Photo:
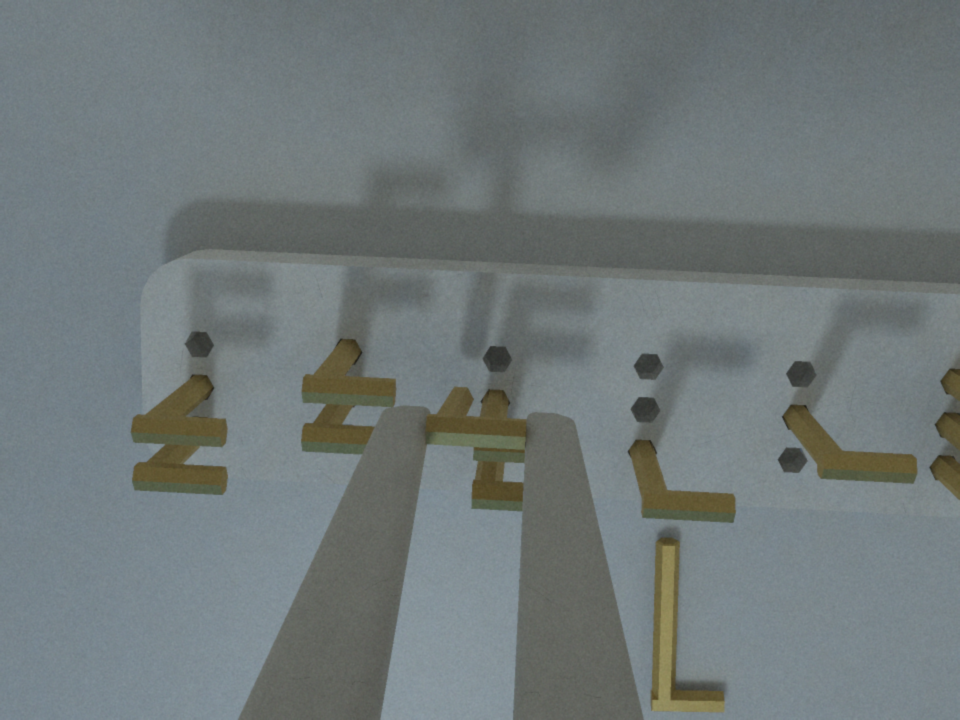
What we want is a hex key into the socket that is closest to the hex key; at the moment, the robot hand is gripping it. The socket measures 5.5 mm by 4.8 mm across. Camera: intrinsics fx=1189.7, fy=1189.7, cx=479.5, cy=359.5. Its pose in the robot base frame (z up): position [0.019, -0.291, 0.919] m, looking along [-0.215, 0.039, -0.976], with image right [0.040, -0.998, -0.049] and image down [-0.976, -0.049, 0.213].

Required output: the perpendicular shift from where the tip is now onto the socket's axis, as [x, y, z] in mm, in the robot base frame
[5.1, -5.9, 0.0]
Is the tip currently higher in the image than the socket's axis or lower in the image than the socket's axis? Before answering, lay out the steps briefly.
Tip at [460, 398], socket at [497, 359]
Gap along the axis ≈ 10.0 mm
Pushed straight in, it lands at [464, 385]
Its miss has a component of 26.2 px toward the bottom of the picture
Scale that way ≈ 5.34 px/mm
Offset = 26.2 / 5.34 = 4.9 mm
=> lower
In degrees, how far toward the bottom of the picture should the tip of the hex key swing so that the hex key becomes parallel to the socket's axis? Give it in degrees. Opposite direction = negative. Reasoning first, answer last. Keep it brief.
Tip at [460, 398]
30 mm back along its center line: [445, 425]
If it were straight, that would be at [447, 447]
The difference has a component of 21.7 px toward the top of the picture
At about 6.42 px/mm, that's 21.7 / 6.42 = 3.4 mm
Its tail end leans asin(3.4 / 30) = 7° that way, so its tip points toward the bottom of the picture
=> -7
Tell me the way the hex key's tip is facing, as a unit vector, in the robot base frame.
[-0.11, -0.01, -0.99]
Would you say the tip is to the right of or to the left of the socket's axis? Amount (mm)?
6.1 mm left
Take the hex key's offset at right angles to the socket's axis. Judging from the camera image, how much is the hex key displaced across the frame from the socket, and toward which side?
6.1 mm toward the left
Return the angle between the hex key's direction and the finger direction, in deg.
24
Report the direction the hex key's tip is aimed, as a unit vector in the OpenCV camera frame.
[0.06, -0.10, 0.99]
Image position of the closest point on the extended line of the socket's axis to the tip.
[495, 371]
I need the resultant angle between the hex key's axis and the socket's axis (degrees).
6
